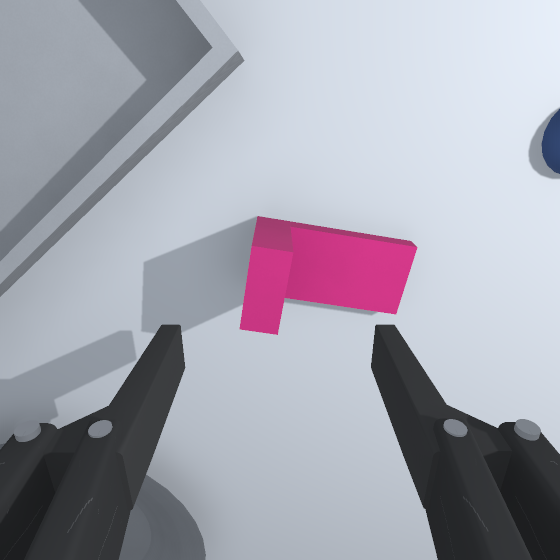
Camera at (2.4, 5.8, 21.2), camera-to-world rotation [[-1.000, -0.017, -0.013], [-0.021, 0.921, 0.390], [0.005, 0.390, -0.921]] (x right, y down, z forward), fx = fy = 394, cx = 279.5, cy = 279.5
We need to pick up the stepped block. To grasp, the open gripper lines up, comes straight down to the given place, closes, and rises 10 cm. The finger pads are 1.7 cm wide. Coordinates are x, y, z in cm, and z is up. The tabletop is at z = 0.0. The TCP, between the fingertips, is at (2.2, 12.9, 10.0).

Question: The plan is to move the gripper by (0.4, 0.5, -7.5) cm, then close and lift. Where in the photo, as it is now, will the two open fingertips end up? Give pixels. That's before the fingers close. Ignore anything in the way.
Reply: (209, 275) and (332, 275)

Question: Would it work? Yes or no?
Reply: Yes
